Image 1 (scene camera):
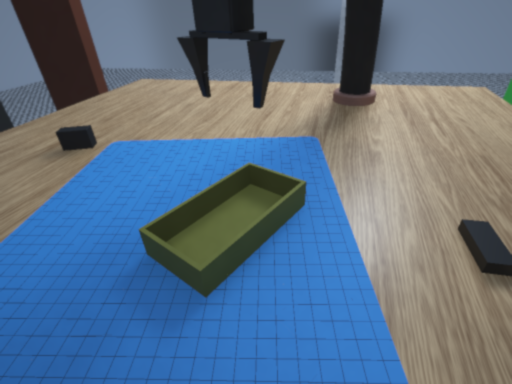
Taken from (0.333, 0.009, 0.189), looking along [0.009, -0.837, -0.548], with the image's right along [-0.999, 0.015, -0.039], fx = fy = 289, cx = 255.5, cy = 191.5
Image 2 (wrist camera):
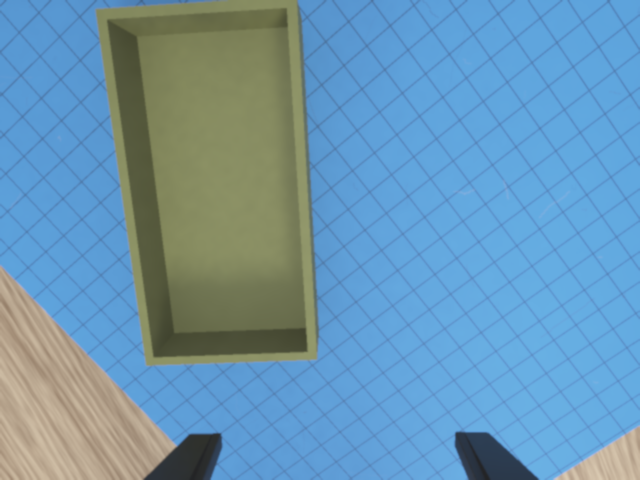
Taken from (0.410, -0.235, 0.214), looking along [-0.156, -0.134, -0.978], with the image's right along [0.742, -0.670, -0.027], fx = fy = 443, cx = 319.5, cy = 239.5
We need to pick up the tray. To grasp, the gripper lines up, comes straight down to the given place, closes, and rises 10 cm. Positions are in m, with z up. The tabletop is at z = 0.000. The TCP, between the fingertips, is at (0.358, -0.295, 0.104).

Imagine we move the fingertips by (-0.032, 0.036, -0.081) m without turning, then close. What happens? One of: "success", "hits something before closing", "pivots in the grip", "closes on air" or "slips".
hits something before closing

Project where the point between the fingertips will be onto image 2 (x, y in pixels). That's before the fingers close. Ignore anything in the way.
(231, 313)

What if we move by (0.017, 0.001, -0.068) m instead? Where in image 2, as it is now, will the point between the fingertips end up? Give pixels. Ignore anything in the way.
(363, 312)

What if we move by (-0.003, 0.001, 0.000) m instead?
(327, 441)

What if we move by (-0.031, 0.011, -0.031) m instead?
(250, 410)
